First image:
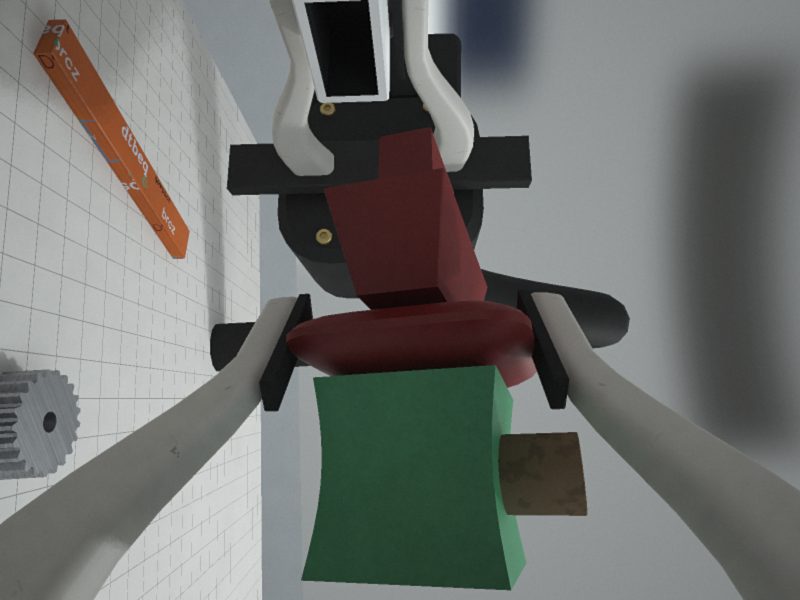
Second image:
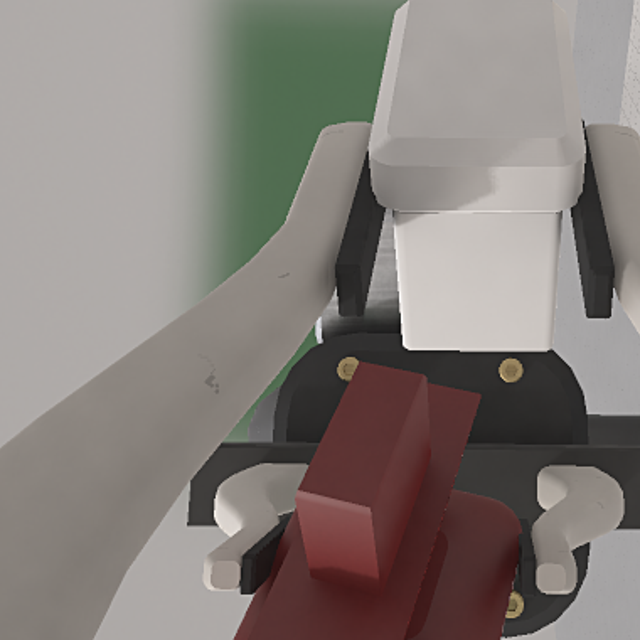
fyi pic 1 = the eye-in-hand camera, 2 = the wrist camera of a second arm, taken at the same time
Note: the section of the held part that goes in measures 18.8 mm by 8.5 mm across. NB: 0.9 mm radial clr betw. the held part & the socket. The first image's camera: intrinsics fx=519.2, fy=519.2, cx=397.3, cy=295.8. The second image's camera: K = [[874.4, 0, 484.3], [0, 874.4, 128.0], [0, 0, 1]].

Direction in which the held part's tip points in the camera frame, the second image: [0.00, -0.83, -0.56]
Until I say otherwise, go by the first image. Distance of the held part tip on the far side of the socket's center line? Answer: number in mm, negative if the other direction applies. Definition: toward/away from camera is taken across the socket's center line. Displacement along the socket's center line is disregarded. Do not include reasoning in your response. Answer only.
+5
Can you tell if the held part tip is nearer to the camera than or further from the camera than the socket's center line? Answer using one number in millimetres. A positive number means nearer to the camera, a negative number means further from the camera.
-5
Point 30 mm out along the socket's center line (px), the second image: [480, 437]
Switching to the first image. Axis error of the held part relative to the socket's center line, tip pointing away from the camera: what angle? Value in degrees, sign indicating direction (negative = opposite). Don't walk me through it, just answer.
-1
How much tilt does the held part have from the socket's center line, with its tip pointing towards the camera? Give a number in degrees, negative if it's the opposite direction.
+1
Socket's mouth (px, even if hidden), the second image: [479, 262]
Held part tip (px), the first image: [419, 164]
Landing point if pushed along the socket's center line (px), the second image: [349, 308]
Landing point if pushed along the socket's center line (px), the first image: [417, 79]
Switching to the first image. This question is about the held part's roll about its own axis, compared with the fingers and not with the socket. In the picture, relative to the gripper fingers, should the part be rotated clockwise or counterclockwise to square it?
It should be rotated clockwise.
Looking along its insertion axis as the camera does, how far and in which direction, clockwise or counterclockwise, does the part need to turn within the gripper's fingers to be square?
It needs to turn 14° clockwise in the fingers.
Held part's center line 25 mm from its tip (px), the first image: [421, 297]
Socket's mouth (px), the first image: [345, 53]
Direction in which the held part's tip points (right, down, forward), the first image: [0.00, -0.93, 0.36]
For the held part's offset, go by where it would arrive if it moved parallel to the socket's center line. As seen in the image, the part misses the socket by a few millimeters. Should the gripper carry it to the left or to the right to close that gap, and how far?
To the left, 13 mm
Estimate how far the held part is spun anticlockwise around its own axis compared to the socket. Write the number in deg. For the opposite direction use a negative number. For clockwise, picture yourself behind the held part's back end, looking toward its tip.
+14
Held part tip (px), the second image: [364, 428]
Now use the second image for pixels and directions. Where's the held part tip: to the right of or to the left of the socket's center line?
Left
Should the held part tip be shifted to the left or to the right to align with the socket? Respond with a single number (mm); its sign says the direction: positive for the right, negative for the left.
+14
